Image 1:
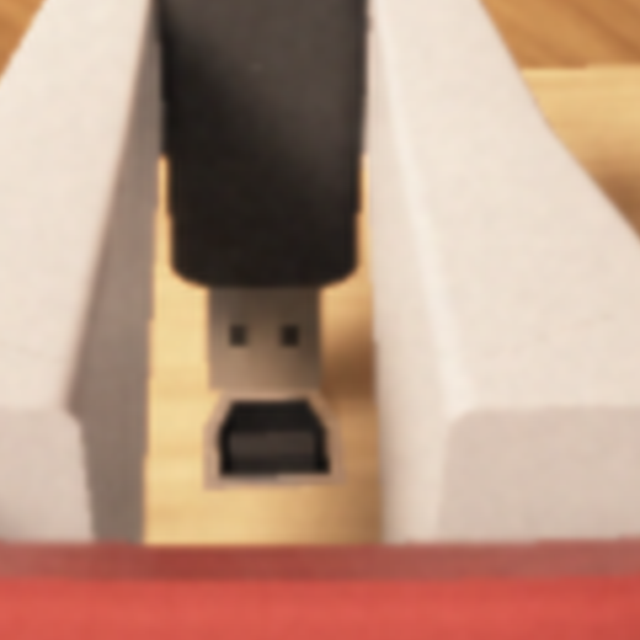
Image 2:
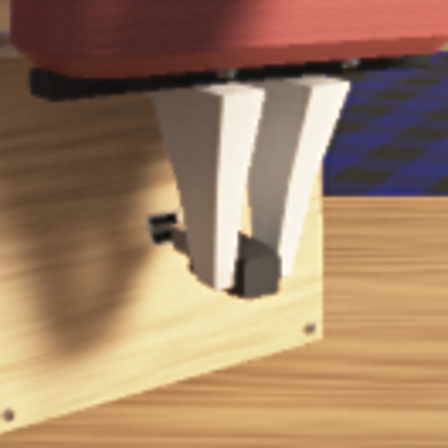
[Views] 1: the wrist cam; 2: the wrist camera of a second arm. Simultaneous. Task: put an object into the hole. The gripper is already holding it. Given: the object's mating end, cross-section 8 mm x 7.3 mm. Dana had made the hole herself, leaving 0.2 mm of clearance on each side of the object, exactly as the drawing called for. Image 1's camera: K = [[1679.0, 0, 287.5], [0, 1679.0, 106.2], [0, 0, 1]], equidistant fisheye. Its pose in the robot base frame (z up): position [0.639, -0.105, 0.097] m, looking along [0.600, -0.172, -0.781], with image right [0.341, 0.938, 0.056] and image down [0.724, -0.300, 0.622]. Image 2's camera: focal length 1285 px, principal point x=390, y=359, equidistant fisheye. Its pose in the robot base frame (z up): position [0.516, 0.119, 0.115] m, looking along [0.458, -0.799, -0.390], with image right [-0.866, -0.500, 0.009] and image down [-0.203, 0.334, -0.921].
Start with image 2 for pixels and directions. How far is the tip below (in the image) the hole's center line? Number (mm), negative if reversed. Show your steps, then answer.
Tip at x=183, y=235, hole at x=164, y=228
Gap along the axis ≈ 9.3 mm
Pushed straight in, it lands at x=165, y=227
Its miss has a component of 2.0 px toward the top of the picture
Scale that way ≈ 3.7 px/mm
Offset = 2.0 / 3.7 = 0.5 mm
=> -0.5
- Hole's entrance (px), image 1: x=272, y=437
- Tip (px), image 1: x=264, y=357
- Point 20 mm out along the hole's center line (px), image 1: x=273, y=247
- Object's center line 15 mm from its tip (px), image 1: x=264, y=197
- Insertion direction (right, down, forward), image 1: [-0.01, 0.78, 0.62]
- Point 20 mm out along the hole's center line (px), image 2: x=202, y=246
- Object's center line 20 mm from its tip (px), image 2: x=223, y=256
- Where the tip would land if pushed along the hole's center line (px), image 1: x=264, y=439

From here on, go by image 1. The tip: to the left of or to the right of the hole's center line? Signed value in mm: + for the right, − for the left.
-0.6
